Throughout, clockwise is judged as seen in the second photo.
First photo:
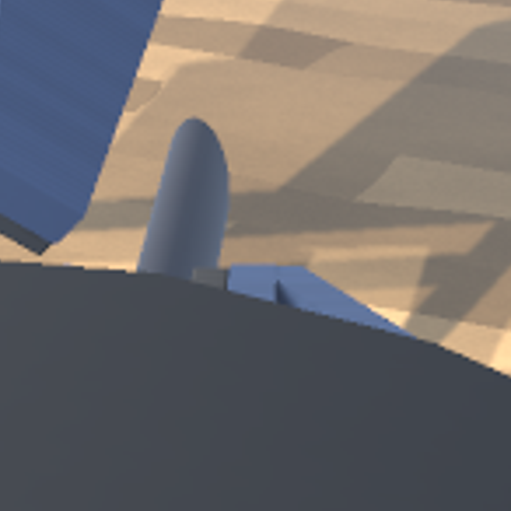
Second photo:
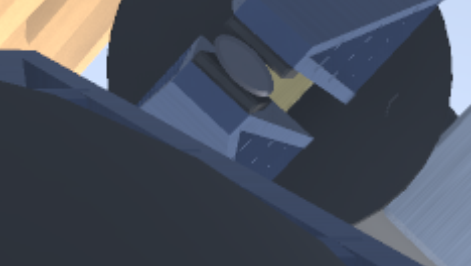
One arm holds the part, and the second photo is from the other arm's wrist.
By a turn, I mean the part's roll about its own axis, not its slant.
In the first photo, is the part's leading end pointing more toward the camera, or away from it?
Away
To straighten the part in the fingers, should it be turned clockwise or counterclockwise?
Counterclockwise
